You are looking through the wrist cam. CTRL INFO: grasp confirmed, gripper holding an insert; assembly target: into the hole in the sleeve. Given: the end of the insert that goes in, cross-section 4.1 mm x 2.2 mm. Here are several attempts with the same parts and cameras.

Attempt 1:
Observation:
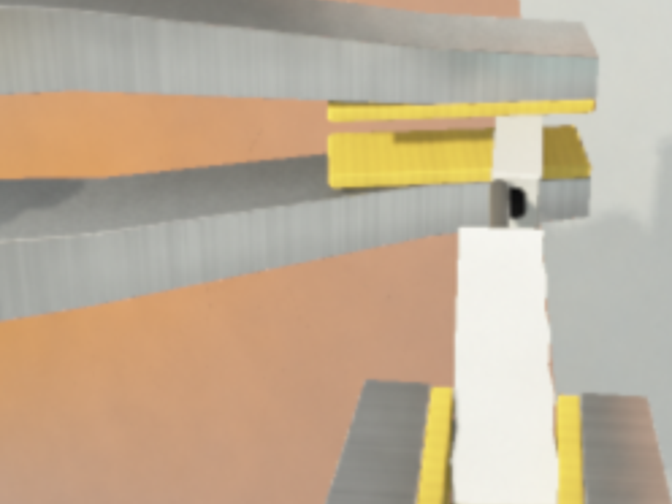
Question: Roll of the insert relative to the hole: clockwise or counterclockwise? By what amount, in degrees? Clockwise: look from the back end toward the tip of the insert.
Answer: 0.0°
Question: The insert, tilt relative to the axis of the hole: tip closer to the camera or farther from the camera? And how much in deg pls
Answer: Closer, 1.9°
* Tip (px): [498, 192]
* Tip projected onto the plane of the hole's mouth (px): [499, 188]

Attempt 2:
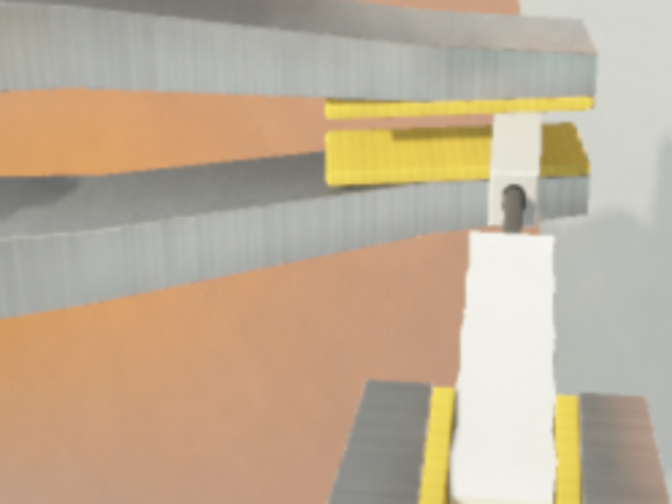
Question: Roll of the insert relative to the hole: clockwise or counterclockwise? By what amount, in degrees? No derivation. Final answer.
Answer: 0.0°
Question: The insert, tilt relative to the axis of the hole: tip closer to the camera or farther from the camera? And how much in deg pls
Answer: 0.0°
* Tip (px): [513, 201]
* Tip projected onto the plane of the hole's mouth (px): [513, 200]

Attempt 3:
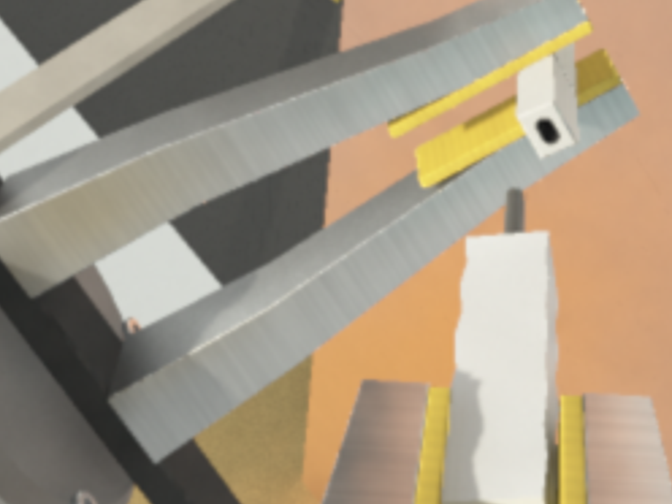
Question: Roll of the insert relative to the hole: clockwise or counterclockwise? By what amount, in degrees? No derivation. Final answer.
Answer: Clockwise, 20.5°
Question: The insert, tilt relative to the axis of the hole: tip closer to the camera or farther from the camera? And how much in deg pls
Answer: Closer, 0.1°
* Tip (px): [515, 201]
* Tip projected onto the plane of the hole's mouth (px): [520, 91]

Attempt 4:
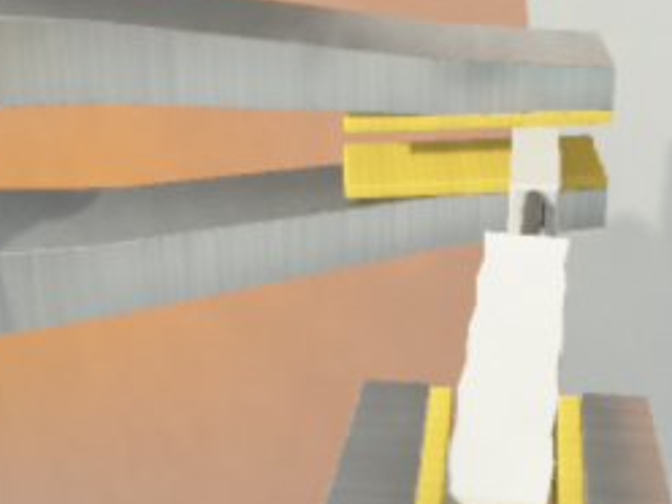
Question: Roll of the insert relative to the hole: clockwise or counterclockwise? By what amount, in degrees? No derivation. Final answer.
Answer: 0.0°
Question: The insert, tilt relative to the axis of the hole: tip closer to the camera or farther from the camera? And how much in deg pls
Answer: Farther, 0.2°
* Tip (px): [533, 203]
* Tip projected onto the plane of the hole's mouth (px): [533, 202]

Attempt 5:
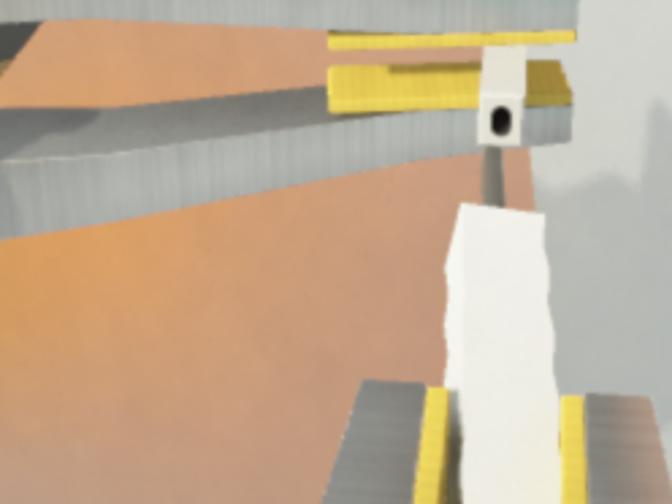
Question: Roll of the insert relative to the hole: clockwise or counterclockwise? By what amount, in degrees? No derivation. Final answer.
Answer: Clockwise, 9.6°
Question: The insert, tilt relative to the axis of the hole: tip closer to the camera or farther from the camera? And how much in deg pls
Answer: Closer, 9.4°
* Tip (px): [491, 157]
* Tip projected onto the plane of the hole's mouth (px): [496, 93]

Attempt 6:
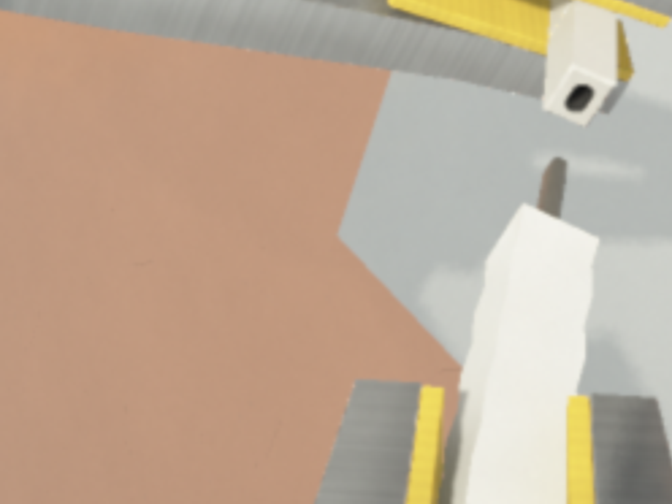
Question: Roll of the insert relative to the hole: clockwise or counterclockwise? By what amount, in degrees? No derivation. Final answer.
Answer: Counterclockwise, 1.0°
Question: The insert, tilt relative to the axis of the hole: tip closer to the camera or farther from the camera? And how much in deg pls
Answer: Farther, 2.1°
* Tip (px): [555, 169]
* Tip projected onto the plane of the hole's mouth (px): [557, 140]

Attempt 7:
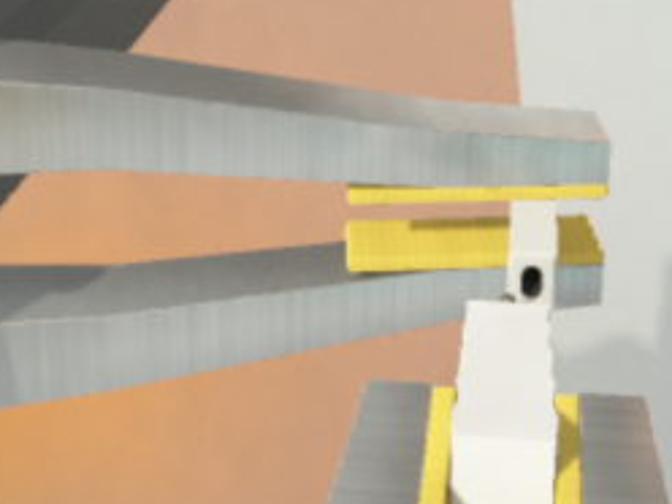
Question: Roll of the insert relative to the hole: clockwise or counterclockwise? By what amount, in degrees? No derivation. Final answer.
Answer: 0.0°
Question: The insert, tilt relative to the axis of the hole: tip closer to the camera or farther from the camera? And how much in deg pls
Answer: Farther, 14.4°
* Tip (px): [507, 308]
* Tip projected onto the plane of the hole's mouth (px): [507, 295]
